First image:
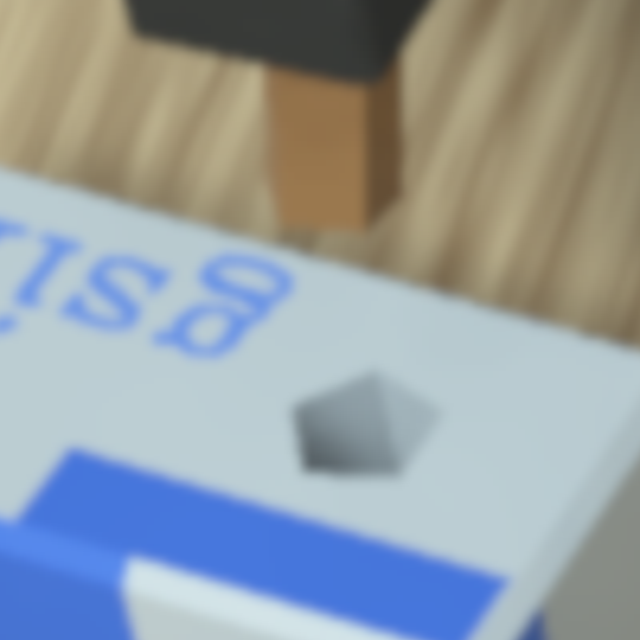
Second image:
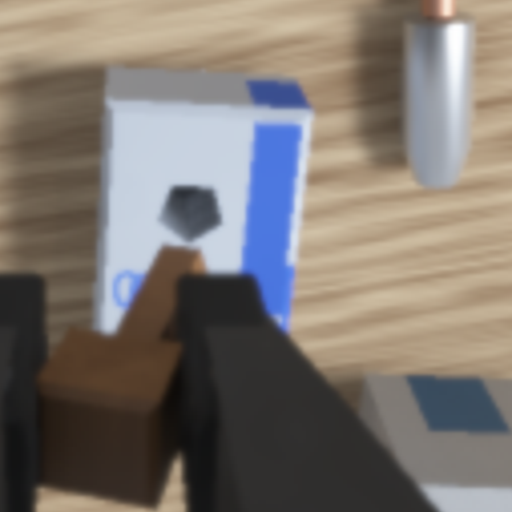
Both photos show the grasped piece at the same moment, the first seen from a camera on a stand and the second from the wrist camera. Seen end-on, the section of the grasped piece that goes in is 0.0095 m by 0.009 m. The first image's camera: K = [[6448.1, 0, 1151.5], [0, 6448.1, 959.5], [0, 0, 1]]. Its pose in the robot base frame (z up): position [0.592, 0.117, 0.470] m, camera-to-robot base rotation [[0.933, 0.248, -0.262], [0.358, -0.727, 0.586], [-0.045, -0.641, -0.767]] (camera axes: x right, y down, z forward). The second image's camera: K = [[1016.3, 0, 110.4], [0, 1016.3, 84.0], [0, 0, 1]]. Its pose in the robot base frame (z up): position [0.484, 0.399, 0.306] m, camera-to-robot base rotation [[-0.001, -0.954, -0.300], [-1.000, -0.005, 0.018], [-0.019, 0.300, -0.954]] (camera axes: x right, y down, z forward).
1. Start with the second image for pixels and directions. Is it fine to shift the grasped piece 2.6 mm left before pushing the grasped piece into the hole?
Not yet. That move goes the wrong way. Swing the grasped piece's rear end 15 degrees right and 2 degrees farther from the camera, pivoting on its tip. Turn it 3 degrees clockwise, as seen from its rear end. Move the grasped piece 2.6 mm right. Then slide it straight in.
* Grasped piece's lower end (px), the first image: x=331, y=199
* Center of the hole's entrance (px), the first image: x=363, y=427
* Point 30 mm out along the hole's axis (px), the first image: x=300, y=109
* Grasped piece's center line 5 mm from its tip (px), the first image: x=330, y=135
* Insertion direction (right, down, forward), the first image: [0.04, 0.64, 0.77]
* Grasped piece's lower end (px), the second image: x=180, y=270
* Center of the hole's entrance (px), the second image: x=190, y=212
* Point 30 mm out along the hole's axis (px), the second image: x=203, y=303
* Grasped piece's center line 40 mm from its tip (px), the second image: x=104, y=430
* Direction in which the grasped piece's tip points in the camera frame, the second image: [0.28, -0.28, 0.92]
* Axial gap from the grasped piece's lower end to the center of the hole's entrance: 19.3 mm
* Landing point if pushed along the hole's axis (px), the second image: x=175, y=215
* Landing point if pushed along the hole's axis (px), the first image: x=370, y=400
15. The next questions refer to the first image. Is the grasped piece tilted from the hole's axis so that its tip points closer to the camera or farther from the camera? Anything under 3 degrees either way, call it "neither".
Closer
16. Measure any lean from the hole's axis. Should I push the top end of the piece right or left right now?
Left
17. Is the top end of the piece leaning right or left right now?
Right
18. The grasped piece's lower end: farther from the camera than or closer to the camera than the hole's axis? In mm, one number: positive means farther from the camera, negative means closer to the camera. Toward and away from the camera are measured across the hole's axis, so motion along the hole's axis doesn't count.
2.5
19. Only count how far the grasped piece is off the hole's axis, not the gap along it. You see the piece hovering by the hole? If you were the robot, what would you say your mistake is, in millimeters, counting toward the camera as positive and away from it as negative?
-2.5 mm
